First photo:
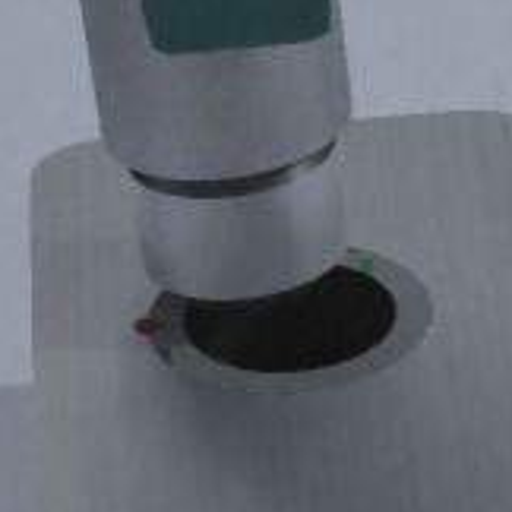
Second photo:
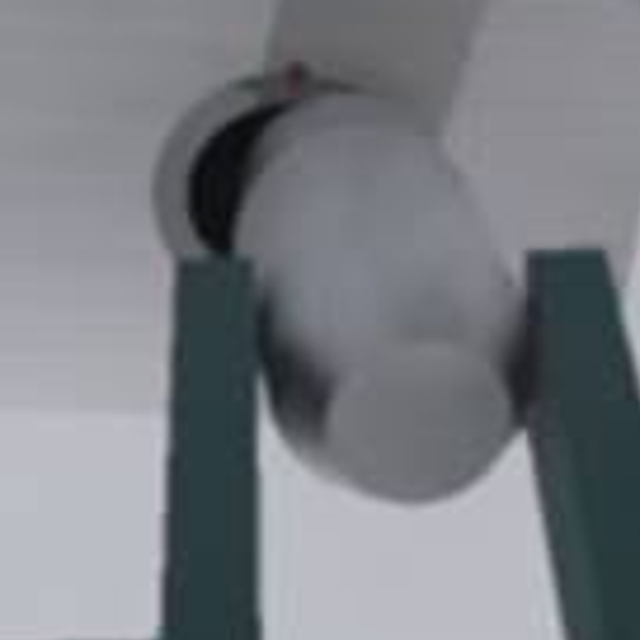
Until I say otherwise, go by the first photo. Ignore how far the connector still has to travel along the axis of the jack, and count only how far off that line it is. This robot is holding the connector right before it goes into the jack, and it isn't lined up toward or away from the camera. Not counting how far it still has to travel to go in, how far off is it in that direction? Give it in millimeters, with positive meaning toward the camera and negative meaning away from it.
-4.1 mm

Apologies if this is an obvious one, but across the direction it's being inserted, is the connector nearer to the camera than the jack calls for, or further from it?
further

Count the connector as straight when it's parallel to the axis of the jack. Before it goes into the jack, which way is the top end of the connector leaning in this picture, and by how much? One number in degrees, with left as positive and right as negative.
3.4°

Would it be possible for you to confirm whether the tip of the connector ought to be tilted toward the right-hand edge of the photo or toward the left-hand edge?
It ought to be tilted toward the left-hand edge.

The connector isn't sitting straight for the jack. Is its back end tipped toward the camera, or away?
Away

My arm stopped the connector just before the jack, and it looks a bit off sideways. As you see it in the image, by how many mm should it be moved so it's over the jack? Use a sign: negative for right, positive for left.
-3.0 mm

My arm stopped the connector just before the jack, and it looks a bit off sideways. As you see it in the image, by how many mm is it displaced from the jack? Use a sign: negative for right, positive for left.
+3.0 mm

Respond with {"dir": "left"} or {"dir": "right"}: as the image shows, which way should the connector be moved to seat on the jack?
{"dir": "right"}
